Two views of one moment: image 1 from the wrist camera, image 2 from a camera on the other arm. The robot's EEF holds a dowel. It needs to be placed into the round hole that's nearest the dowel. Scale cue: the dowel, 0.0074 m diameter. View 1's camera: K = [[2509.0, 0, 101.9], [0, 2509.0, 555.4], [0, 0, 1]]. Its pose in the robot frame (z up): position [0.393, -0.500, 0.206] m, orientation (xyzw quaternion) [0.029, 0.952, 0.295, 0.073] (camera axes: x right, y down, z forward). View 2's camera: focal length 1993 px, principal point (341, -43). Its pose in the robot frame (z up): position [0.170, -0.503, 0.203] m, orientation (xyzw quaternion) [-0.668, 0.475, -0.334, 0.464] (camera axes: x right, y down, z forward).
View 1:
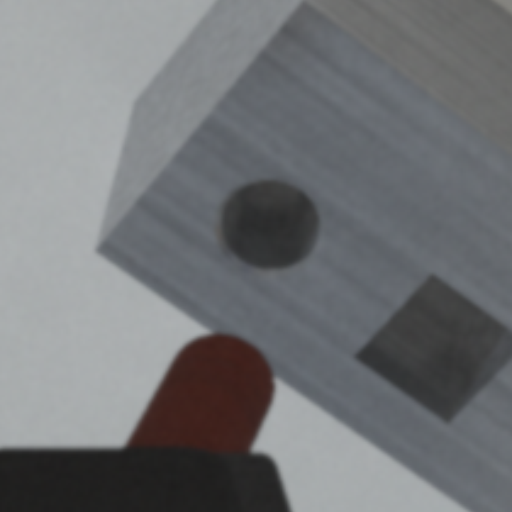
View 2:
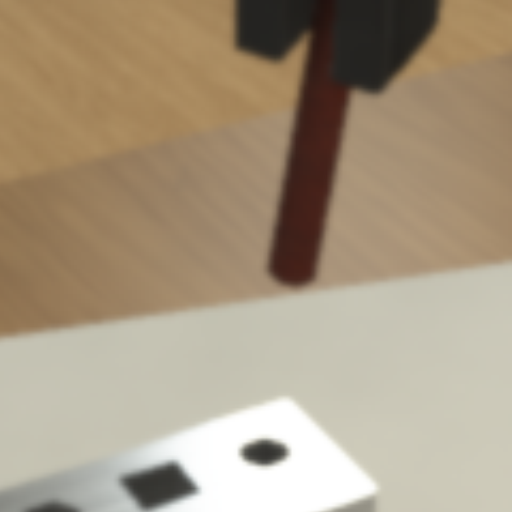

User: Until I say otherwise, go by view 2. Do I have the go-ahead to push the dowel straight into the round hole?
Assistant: Not yet. Swing the dowel's back end 10° left and 3° toward the camera, pivoting on its tip. Move the dowel 0.40 cm left and 0.06 cm away from the camera. Then slide it straight in.
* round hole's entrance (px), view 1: (270, 228)
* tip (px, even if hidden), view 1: (223, 379)
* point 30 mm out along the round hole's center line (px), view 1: (241, 427)
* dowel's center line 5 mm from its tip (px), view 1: (209, 407)
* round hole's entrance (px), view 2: (264, 452)
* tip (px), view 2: (290, 277)
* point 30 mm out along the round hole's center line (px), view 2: (262, 277)
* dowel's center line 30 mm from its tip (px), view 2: (325, 88)
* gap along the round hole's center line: 3.01 cm
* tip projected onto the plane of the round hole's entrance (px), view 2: (291, 453)
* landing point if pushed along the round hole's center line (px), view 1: (255, 182)
